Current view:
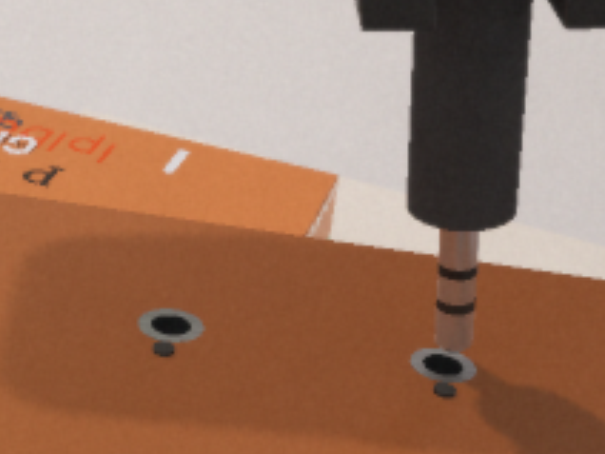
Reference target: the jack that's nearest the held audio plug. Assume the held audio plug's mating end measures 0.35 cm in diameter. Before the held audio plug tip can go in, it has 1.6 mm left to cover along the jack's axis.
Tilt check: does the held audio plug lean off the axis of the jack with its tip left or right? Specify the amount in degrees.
7° right
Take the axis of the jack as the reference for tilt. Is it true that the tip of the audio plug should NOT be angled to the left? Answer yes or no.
no
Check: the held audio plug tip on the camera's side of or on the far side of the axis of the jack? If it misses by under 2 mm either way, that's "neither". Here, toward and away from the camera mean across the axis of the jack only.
neither
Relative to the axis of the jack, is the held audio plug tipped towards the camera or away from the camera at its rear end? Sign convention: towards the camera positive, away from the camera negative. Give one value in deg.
2
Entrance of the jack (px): (443, 365)
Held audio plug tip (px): (453, 345)
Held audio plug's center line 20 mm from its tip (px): (465, 143)
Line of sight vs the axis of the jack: 60°
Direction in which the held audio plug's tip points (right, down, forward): [0.01, 0.89, 0.45]
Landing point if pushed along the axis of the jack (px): (450, 360)
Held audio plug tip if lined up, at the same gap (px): (446, 350)
